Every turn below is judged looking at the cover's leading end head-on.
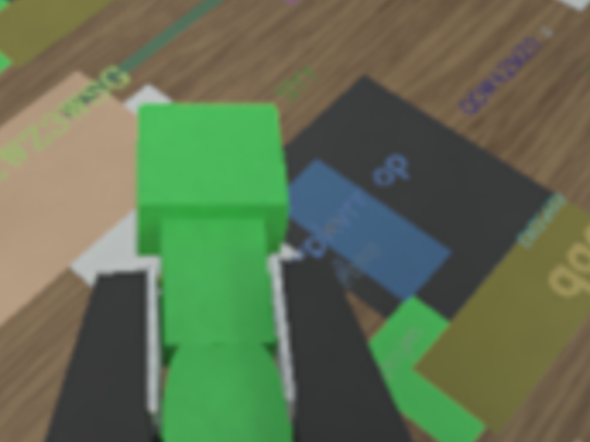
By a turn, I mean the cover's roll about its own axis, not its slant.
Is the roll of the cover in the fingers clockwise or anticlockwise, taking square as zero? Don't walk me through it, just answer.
anticlockwise

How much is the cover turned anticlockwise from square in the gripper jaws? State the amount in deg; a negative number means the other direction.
6
